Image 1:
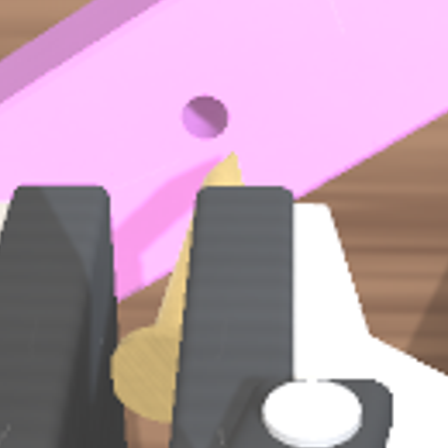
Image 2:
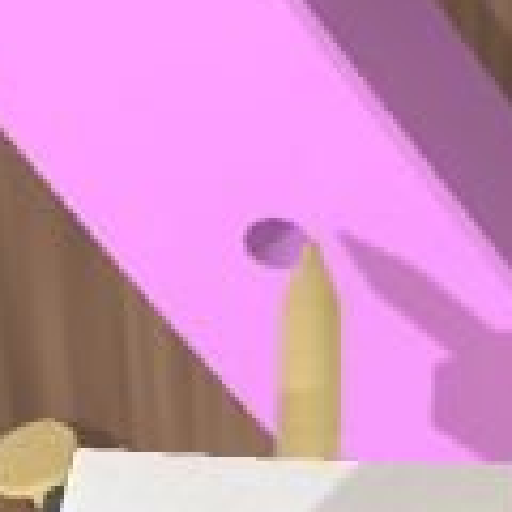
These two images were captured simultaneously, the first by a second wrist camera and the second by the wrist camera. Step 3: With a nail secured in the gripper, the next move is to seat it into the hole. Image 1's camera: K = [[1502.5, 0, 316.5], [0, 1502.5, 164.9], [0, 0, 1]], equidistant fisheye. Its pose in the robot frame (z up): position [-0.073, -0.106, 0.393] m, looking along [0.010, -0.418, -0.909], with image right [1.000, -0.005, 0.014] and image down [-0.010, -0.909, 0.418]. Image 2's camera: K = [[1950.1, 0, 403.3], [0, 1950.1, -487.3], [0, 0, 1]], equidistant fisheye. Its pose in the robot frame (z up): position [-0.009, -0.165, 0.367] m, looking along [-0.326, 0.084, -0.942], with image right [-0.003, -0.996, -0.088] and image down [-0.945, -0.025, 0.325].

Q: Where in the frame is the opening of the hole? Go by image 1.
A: (205, 117)

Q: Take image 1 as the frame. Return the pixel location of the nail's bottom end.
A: (233, 154)

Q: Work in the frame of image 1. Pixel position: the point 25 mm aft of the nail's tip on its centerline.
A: (172, 352)

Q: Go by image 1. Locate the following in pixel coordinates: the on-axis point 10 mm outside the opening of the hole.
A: (197, 171)

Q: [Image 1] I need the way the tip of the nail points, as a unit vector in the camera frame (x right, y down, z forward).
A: [0.11, -0.51, 0.85]

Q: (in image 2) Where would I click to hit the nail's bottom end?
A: (311, 239)

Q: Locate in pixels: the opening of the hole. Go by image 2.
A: (277, 243)

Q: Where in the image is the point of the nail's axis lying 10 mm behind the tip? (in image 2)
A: (308, 384)

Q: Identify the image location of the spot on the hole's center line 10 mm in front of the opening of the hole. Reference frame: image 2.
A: (250, 367)

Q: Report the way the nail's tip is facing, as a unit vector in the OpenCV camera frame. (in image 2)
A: [-0.02, -0.44, 0.90]

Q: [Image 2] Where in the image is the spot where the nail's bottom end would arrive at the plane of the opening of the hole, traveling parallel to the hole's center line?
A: (316, 215)

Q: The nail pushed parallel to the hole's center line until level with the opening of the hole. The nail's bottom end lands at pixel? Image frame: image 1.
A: (234, 143)

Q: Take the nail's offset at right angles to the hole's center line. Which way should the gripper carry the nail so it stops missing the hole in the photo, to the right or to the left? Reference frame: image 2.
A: It should carry it to the left.

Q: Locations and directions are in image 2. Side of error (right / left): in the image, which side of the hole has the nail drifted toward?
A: Right

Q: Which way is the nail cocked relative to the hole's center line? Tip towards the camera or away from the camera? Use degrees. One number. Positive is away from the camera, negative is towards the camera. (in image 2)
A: -6

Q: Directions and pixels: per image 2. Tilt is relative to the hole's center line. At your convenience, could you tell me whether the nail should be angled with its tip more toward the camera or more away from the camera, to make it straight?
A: Away

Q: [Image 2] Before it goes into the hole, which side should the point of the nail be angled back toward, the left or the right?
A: It should be angled back toward the right.

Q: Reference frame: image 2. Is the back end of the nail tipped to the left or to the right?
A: right

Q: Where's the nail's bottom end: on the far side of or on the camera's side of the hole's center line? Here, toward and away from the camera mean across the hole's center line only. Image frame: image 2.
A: camera's side

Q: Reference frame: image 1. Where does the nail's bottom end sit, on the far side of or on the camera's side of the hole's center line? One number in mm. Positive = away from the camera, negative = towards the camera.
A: 1.9

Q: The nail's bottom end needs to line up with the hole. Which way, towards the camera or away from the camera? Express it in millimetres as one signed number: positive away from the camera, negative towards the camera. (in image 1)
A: -1.9
